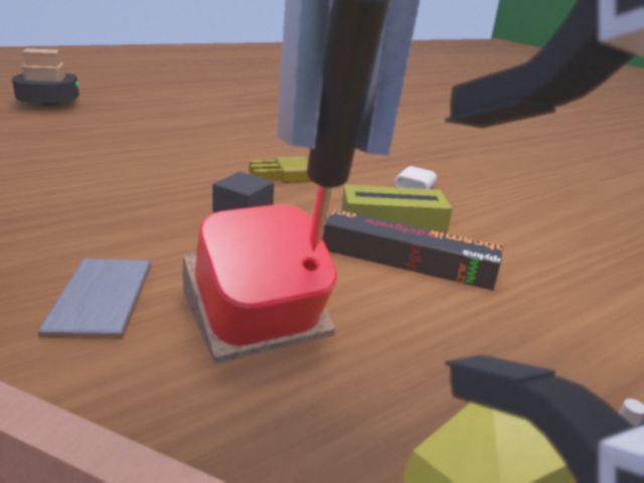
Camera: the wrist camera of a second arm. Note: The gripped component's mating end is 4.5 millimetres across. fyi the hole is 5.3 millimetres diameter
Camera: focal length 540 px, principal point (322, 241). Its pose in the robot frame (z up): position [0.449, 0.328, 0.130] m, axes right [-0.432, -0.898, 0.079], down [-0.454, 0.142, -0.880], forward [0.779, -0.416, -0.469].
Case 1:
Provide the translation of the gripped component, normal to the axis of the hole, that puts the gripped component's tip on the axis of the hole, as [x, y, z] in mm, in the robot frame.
[-2.0, 0.8, -0.8]
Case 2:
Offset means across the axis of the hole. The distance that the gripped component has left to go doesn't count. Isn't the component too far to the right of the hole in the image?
No
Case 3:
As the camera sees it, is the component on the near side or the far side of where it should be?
the far side
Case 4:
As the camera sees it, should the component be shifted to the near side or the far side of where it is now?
the near side
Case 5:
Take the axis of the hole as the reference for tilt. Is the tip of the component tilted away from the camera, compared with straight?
Yes
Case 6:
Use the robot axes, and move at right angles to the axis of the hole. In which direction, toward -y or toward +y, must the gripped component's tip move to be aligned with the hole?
+y
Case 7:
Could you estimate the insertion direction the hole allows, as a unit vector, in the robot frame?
[0.37, 0.00, -0.93]
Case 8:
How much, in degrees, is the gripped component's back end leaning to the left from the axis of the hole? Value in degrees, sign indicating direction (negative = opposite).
5.6
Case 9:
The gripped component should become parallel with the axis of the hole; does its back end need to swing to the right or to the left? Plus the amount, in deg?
right, 5.6°
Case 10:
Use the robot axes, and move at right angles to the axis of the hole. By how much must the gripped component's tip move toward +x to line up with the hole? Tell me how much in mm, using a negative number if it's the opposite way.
-2
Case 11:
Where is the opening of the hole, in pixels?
(310, 263)
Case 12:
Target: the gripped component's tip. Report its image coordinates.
(313, 251)
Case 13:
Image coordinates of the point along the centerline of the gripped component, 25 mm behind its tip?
(322, 200)
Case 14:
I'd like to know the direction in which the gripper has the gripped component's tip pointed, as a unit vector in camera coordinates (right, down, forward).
[-0.13, 0.66, 0.74]
